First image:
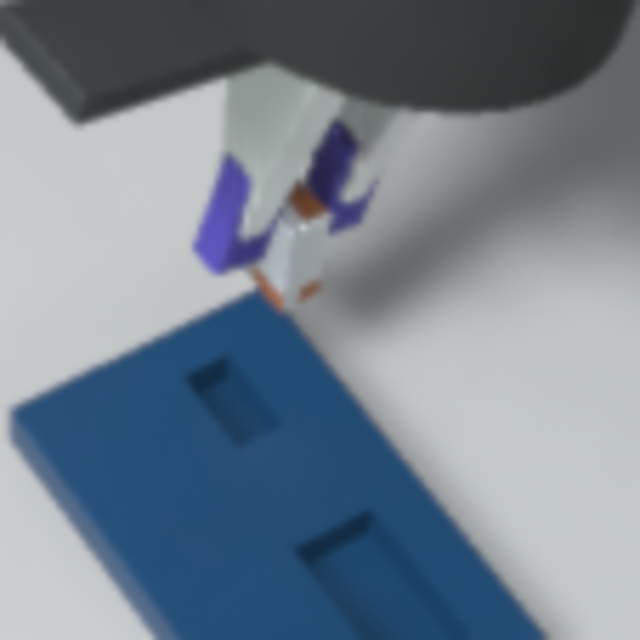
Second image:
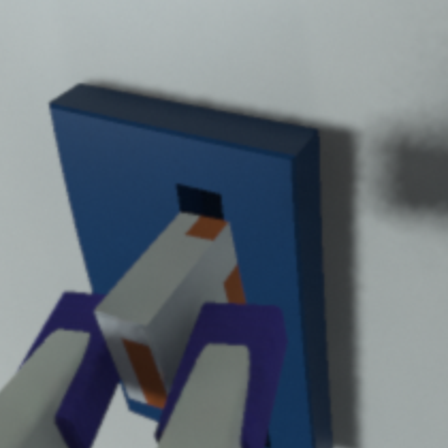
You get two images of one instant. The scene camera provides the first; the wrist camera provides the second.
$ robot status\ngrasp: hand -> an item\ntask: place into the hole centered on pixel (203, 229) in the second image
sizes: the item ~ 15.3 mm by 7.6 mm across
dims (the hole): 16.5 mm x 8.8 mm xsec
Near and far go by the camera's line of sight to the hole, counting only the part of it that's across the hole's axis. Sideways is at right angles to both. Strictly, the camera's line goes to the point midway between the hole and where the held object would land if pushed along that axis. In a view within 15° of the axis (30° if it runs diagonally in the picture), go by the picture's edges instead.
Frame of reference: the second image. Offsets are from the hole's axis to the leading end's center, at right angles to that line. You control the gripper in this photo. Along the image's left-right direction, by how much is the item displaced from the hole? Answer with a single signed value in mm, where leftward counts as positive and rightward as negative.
-4.5 mm

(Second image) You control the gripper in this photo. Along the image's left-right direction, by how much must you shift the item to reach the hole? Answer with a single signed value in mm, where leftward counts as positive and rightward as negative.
+4.5 mm

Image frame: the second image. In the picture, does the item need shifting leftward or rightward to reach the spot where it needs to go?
It needs shifting leftward.

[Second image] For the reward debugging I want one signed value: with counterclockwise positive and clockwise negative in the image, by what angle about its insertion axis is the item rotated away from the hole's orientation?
3°

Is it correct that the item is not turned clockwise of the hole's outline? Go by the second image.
Yes

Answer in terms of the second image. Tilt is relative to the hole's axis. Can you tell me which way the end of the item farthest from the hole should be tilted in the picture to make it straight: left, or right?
Left

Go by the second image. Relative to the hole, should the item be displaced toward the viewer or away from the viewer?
Away from the viewer

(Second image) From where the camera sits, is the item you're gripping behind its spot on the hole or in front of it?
In front

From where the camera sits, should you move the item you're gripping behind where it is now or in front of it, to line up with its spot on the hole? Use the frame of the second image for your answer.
Behind
